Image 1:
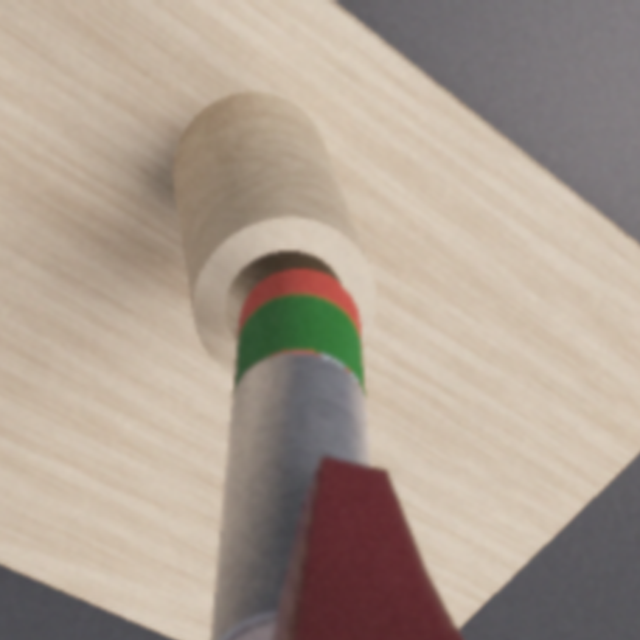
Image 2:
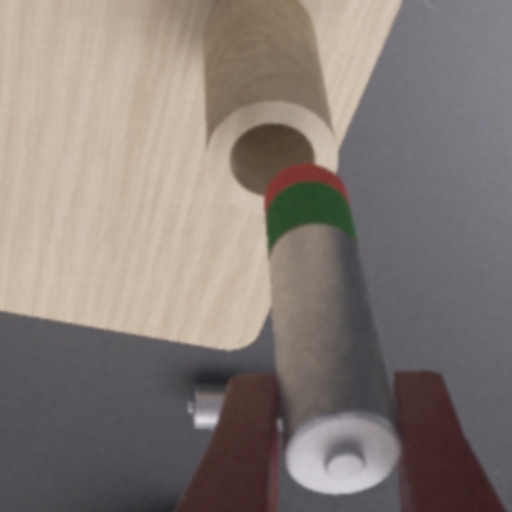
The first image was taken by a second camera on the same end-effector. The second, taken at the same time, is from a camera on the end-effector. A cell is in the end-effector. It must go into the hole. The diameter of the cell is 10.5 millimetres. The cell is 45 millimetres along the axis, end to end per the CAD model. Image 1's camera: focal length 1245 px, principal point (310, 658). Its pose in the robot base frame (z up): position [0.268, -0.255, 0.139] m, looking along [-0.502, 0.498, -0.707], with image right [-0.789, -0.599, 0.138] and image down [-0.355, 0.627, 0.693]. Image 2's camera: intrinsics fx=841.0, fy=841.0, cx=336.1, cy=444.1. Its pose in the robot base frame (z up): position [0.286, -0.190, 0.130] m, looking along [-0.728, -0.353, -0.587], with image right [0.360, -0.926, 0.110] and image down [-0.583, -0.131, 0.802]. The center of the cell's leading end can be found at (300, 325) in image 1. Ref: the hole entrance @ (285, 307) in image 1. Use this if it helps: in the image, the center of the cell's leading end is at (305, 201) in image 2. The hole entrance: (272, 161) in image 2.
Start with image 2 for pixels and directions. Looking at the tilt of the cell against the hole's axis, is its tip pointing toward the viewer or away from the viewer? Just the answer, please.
away
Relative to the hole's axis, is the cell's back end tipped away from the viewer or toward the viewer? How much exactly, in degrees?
8° toward
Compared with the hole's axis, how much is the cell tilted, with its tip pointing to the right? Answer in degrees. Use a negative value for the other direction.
0
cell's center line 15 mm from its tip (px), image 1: (298, 419)
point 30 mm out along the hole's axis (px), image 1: (334, 502)
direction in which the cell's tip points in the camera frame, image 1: [0.00, -0.68, 0.74]
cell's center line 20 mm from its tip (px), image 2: (319, 296)
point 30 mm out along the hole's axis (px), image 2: (290, 325)
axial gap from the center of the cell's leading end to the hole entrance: 9.9 mm
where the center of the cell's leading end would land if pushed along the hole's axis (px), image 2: (299, 153)
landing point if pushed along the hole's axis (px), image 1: (285, 270)
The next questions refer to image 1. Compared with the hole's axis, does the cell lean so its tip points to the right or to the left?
right
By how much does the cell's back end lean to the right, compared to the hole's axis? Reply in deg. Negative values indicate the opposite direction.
-7
